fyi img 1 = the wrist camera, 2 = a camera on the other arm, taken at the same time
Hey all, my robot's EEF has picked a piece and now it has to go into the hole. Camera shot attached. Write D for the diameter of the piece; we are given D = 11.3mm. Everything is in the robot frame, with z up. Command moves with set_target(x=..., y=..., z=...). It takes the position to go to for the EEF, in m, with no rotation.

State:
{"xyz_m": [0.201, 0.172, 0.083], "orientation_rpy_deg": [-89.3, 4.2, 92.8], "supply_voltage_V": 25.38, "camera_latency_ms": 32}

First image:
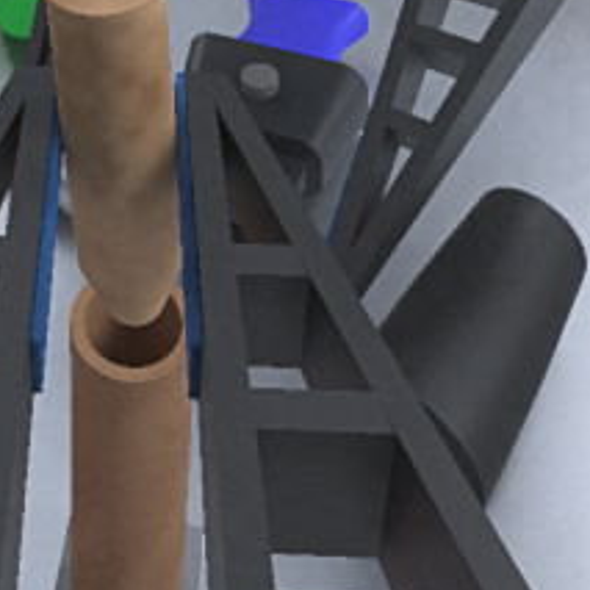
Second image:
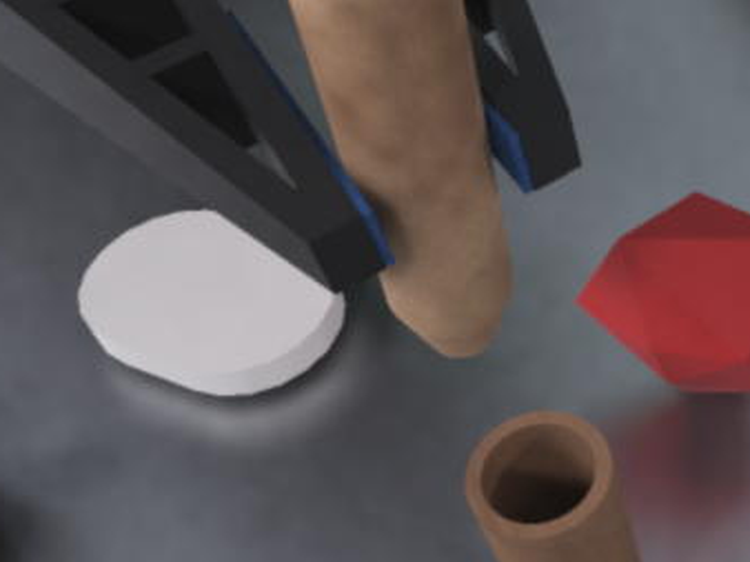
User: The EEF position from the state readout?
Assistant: [0.201, 0.172, 0.083]
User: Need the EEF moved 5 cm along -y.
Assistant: set_target(x=0.201, y=0.122, z=0.083)
